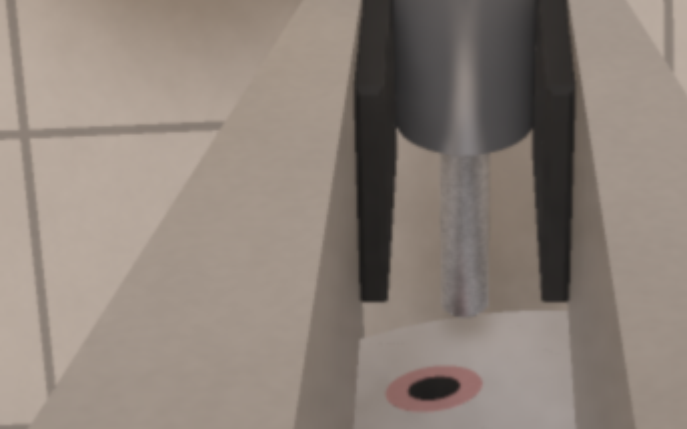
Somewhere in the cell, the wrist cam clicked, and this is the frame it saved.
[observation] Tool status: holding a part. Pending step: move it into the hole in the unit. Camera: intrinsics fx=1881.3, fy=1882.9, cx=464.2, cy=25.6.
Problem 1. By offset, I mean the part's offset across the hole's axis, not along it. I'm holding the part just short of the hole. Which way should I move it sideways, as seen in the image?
Left.
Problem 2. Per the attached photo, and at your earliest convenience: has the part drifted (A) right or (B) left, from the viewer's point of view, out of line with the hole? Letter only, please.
A
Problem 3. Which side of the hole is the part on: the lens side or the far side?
the far side
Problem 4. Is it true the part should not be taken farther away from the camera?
Yes
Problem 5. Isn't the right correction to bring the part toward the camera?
Yes
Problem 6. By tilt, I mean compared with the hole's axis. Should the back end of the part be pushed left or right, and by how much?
Left, 6°
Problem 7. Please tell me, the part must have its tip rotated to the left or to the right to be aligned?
To the right.
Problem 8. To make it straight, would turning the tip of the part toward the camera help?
Yes
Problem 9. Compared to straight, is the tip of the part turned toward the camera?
No
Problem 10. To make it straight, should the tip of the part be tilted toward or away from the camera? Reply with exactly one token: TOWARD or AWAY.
TOWARD
